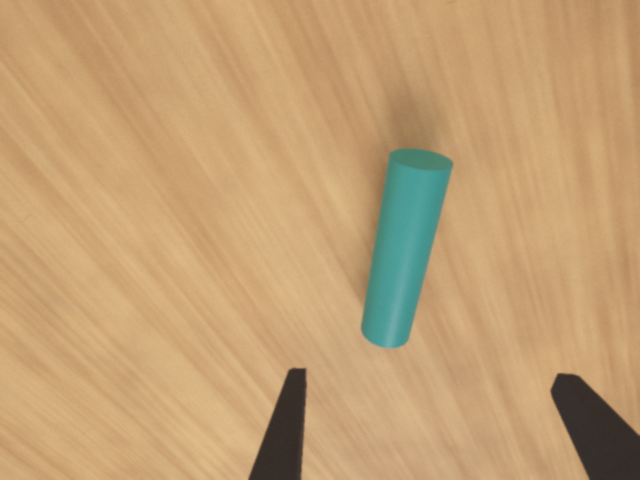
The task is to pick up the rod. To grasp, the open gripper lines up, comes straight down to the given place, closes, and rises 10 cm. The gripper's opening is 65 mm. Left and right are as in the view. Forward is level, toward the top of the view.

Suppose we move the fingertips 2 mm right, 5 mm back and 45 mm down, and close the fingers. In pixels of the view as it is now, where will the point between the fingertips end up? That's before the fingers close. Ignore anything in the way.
(406, 289)

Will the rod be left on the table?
Yes

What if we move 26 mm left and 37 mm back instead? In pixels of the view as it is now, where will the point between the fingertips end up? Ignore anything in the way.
(329, 457)

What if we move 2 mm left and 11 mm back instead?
(416, 405)

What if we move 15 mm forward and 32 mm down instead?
(415, 264)

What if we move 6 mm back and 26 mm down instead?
(410, 327)

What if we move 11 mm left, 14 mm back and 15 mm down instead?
(378, 370)

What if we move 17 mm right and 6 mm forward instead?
(501, 364)

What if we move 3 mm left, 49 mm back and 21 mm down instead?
(391, 423)

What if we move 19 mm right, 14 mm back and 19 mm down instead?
(470, 364)
